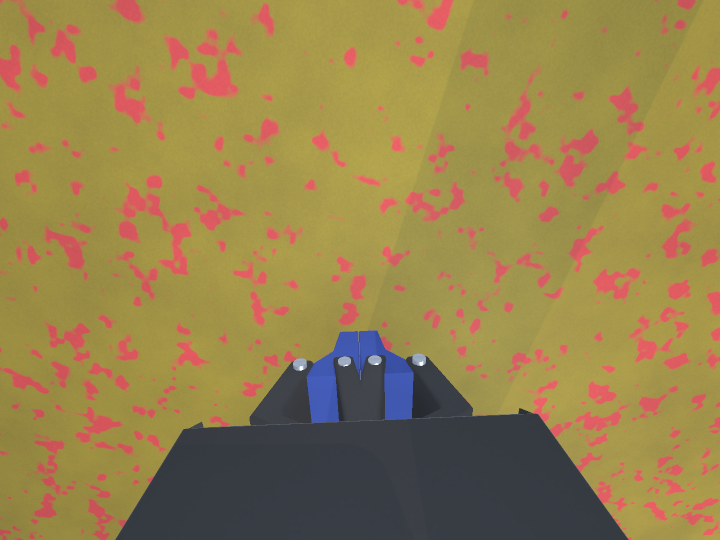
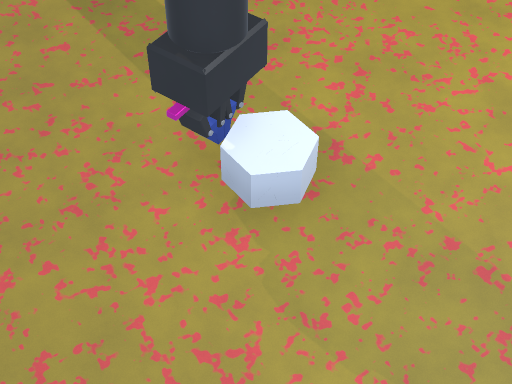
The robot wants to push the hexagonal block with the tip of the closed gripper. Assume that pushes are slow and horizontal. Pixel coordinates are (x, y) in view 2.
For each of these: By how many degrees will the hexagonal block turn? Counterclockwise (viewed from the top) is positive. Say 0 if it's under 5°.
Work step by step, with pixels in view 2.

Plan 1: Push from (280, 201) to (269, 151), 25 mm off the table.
Center of mass: (269, 158)
The line of the push goes through the center of mass.
That leaves almost no lever to turn it.
Answer: 0
